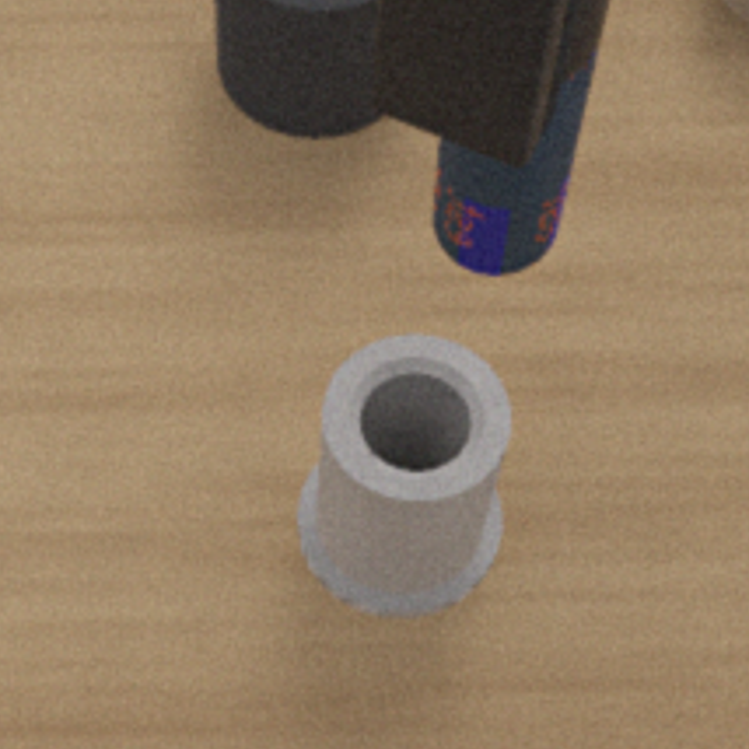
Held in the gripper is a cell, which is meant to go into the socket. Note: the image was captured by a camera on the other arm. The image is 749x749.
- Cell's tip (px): x=495, y=221
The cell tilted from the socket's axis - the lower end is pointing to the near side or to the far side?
Far side
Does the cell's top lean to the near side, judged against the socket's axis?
Yes
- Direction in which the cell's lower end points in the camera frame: [0.06, 0.23, 0.97]
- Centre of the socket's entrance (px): x=416, y=416
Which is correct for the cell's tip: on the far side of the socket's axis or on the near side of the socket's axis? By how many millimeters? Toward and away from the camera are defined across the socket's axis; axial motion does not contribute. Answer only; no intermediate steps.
Far side, 4.0 mm
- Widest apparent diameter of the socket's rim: 113 px
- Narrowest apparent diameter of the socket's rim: 98 px
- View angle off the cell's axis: 30°
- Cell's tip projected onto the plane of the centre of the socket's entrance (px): x=460, y=387
